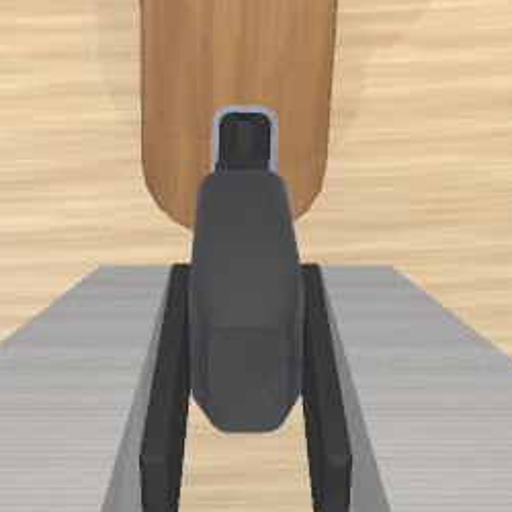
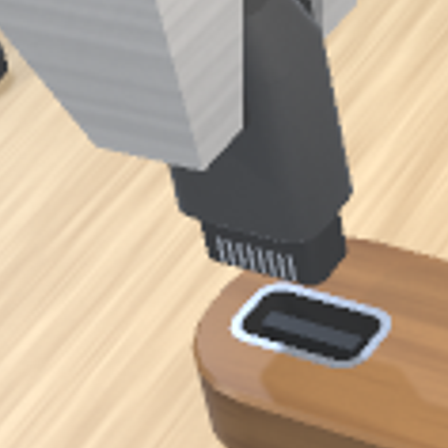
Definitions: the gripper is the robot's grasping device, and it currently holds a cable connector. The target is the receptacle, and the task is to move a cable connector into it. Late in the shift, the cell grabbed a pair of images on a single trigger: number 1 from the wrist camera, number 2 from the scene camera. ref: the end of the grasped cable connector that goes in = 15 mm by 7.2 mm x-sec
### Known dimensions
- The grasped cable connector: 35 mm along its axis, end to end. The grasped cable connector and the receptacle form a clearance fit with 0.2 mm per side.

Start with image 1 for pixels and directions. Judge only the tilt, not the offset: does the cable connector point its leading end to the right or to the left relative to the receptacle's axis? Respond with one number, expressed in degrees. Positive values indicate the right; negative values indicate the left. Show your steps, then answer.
Leading end at (241, 205)
30 mm back along its center line: (246, 345)
If it were straight, that would be at (239, 351)
The difference has a component of 7.5 px to the right
At about 10.21 px/mm, that's 7.5 / 10.21 = 0.7 mm
Its tail end leans asin(0.7 / 30) = 1° that way, so its leading end points to the left
Answer: -1
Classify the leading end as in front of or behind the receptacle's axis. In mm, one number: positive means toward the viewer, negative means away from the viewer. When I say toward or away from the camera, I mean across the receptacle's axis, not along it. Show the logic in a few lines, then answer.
Image 1: leading end at (241, 205), receptacle at (244, 160)
Image 2: leading end at (277, 253), receptacle at (310, 324)
Let g be the gap along the axis, d the offset away from image 1's camera, and s the offset to the right in image 1
s ≈ -0.3 mm
In image 1 it looks 6.2 mm out along the axis: 0.41 g + 0.91 d = 6.2
In image 2 it looks 8.2 mm out along the axis: 0.77 g + 0.41 d - 0.49 s = 8.2
Solving: g = 9.0 mm, d = 2.8 mm
Answer: -2.8
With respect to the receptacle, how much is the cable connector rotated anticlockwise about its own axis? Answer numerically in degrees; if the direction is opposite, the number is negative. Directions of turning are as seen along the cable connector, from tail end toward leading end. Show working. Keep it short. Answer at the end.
Across its leading end, its midline runs from (215, 206) to (267, 205)
Matched to the receptacle, that would run from (215, 205) to (267, 206)
So it's rolled about 2° anticlockwise
Answer: 2
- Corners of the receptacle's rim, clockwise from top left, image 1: (219, 111), (271, 112), (267, 208), (217, 206)
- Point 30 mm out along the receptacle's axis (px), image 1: (243, 274)
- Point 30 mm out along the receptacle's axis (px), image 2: (263, 103)
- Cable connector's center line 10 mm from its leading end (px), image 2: (261, 182)
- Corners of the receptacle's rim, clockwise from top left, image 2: (271, 286), (388, 319), (351, 365), (233, 330)
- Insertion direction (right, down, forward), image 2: [0.12, 0.86, 0.49]
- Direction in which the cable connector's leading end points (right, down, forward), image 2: [0.11, 0.85, 0.52]
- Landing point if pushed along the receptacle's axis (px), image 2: (291, 317)
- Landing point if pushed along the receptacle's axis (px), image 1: (241, 177)
